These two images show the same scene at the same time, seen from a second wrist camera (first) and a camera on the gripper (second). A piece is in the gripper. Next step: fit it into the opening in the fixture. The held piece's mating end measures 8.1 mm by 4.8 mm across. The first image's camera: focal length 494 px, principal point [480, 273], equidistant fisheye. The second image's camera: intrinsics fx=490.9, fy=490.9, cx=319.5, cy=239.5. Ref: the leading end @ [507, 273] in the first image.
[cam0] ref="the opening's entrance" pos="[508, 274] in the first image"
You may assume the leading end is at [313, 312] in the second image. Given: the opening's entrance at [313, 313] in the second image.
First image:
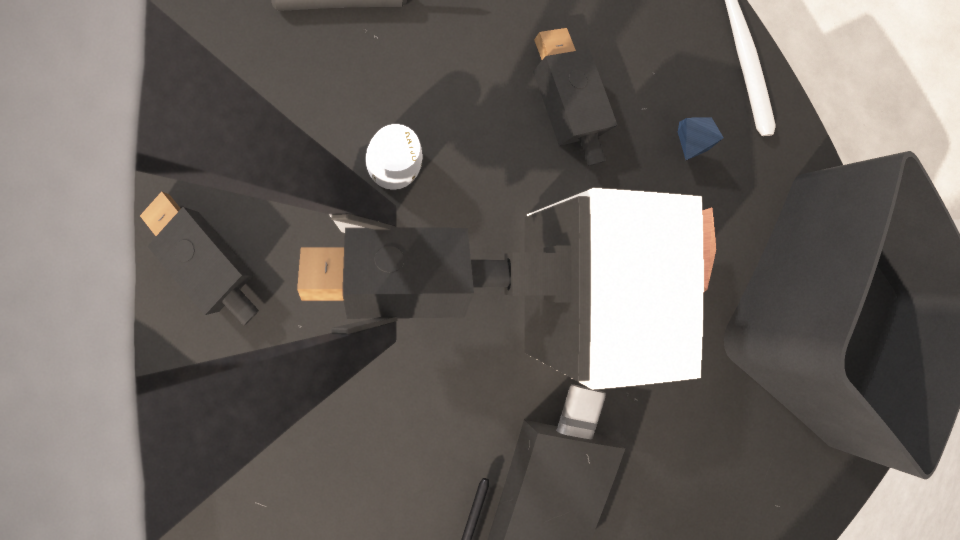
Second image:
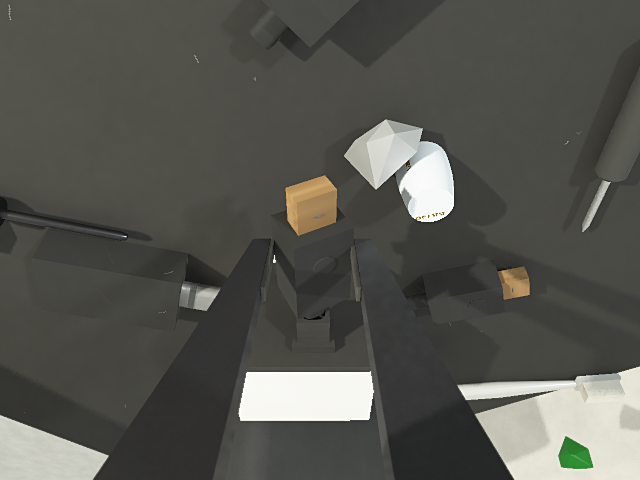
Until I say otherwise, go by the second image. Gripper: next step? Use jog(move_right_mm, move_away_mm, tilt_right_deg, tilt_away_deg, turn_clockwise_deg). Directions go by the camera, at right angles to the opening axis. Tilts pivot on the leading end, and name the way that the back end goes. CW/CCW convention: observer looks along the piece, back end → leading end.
jog(-0.2, -0.1, 0, 0, 27)
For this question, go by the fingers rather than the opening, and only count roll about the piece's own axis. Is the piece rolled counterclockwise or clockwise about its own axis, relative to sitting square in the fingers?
Counterclockwise
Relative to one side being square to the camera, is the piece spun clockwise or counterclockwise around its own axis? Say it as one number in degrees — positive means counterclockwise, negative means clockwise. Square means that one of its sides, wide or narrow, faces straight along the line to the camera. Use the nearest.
25.7
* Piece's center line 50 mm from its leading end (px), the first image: [328, 274]
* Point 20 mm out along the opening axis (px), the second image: [312, 277]
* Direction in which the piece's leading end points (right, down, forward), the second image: [0.00, 0.71, 0.71]
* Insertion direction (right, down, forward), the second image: [0.00, 0.70, 0.71]
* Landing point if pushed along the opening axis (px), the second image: [313, 312]
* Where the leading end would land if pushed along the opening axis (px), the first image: [508, 273]
